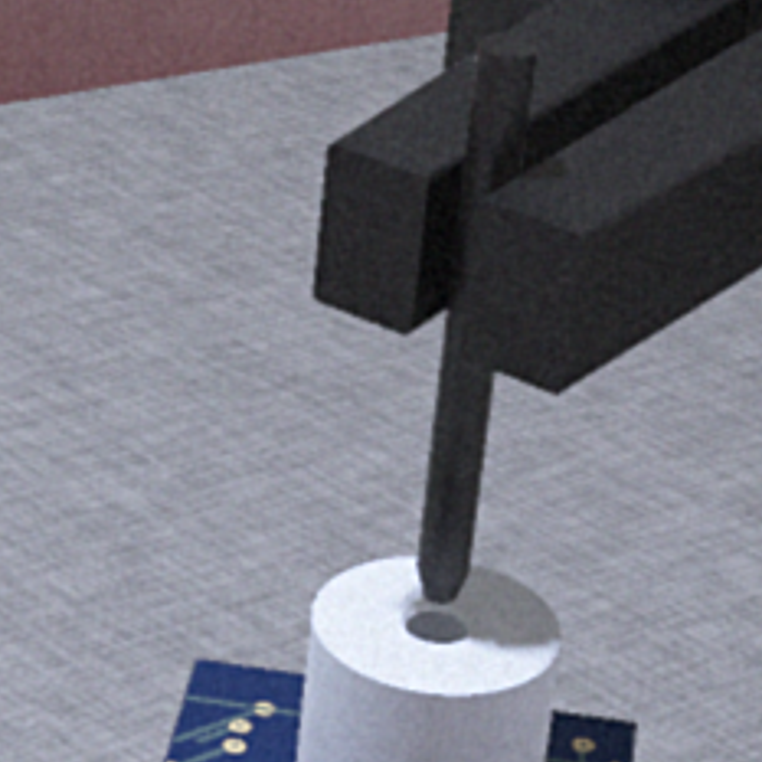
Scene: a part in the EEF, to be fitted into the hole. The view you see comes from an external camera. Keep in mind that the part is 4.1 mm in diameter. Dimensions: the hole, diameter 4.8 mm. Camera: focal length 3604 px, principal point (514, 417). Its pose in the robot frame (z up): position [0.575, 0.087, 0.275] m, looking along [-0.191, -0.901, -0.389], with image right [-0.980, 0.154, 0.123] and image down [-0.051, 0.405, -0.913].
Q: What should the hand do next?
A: It's lined up and straight, so guide it straight in.
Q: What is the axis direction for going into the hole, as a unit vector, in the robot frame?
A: [-0.02, -0.10, -0.99]
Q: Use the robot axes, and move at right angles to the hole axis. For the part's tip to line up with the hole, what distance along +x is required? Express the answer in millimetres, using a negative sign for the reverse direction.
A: 0.0
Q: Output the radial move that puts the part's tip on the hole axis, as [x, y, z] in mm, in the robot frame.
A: [0.0, 0.2, 0.0]
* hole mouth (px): (437, 623)
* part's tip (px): (439, 594)
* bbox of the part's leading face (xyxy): [422, 585, 457, 604]
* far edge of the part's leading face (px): (440, 585)
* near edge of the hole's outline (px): (435, 640)
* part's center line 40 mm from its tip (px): (499, 111)
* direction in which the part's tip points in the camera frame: [-0.11, 0.87, 0.49]
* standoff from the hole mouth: 2.4 mm
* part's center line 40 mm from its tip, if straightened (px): (499, 111)
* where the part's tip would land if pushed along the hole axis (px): (436, 621)
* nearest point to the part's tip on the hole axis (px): (440, 596)
